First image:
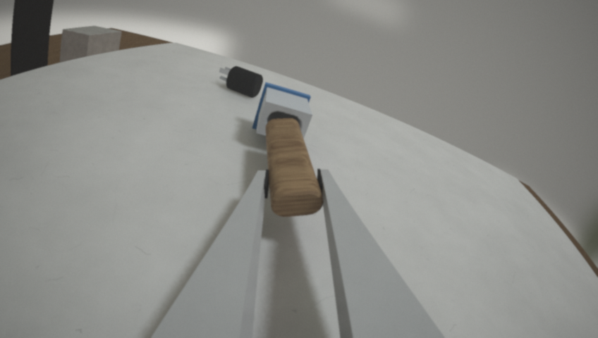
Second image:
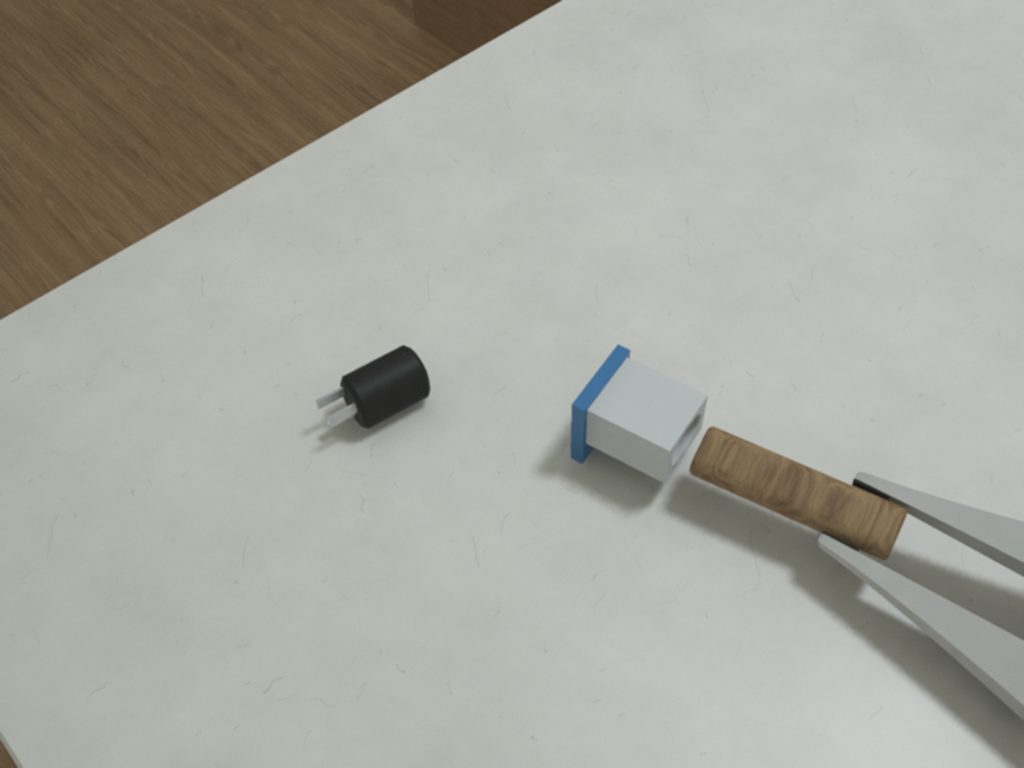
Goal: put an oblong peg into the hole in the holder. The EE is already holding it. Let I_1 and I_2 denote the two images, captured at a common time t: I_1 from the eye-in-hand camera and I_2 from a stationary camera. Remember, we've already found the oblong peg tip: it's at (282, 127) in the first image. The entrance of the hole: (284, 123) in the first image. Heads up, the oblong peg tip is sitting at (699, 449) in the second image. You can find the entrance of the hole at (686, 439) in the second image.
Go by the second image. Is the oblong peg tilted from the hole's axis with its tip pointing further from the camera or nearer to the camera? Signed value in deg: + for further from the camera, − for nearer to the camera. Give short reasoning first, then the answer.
If it were straight, the oblong peg would be seen about 80° from end-on
It's seen about 82° from end-on
Its back end leans 82 - 80 = 2° further from the camera, so its tip points nearer to the camera
Answer: -2
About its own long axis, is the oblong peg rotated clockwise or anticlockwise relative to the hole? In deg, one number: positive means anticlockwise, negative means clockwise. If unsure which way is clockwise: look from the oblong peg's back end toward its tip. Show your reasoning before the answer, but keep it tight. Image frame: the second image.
Across its tip, its midline runs from (689, 470) to (709, 428)
Matched to the hole, that would run from (689, 467) to (709, 431)
So it's rolled about 19° anticlockwise
Answer: 19
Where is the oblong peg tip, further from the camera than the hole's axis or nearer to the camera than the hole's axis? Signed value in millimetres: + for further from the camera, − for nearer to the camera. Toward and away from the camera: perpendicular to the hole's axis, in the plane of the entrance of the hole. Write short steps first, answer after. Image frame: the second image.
The second image: tip at (699, 449), hole at (686, 439)
The first image: tip at (282, 127), hole at (284, 123)
Let g be the gap along the axis, d the offset away from the second image's camera, and s the offset downward in the second image
s ≈ 1.4 mm
In the second image it looks 7.6 mm out along the axis: 0.98 g + 0.2 d = 7.6
In the first image it looks 2.4 mm out along the axis: 0.37 g + 0.91 d + 0.2 s = 2.4
Solving: g = 7.9 mm, d = -0.9 mm
Answer: -0.9
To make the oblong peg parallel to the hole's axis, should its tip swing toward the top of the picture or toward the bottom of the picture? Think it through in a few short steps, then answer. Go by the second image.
Tip at (699, 449)
50 mm back along its center line: (799, 493)
If it were straight, that would be at (797, 497)
The difference has a component of 5.1 px toward the top of the picture
At about 2.18 px/mm, that's 5.1 / 2.18 = 2.3 mm
Its back end leans asin(2.3 / 50) = 3° that way, so its tip points toward the bottom of the picture
Answer: Up
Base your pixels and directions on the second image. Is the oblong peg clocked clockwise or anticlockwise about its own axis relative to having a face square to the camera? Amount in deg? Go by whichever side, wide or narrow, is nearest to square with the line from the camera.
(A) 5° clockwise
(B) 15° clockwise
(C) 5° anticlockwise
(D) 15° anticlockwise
B
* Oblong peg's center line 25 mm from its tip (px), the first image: (285, 141)
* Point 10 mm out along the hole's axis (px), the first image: (284, 128)
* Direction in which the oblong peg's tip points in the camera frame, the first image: [-0.13, -0.52, 0.85]
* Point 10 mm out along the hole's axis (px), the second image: (705, 448)
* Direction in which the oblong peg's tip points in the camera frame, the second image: [-0.87, -0.38, 0.32]
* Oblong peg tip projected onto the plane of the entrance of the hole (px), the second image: (684, 441)
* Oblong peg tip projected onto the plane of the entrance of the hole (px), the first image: (282, 123)
